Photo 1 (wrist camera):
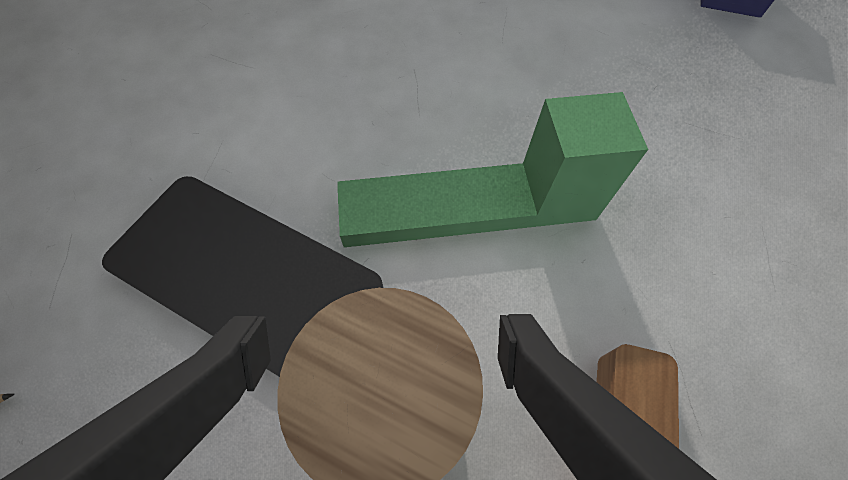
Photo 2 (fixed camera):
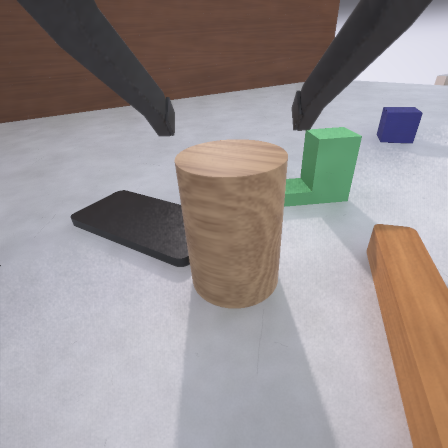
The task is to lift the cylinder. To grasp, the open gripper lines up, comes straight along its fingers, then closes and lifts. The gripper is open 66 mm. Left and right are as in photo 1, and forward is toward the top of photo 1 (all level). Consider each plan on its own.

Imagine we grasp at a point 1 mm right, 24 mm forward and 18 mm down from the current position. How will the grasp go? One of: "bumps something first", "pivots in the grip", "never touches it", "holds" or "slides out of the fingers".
slides out of the fingers

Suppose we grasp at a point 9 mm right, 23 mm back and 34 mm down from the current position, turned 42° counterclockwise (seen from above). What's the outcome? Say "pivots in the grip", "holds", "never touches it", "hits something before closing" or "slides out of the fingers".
holds

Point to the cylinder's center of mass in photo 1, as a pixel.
(389, 401)

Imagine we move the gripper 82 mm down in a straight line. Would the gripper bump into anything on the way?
Yes.
